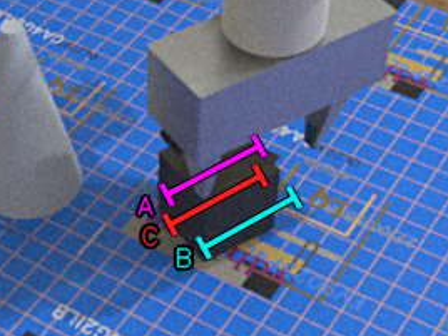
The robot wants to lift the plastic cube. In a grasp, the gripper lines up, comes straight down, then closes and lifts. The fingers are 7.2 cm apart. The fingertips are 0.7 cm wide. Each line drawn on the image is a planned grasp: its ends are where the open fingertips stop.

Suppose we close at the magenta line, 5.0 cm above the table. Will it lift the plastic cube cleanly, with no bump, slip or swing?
Yes.
